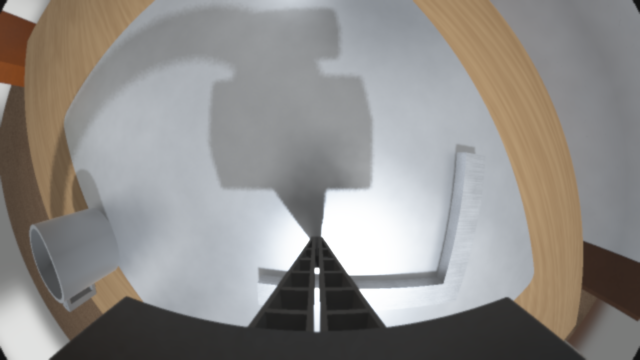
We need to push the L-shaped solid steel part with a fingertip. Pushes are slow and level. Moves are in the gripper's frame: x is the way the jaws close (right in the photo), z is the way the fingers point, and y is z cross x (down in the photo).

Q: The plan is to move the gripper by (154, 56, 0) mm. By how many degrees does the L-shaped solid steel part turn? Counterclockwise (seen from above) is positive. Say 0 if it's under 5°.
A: 0
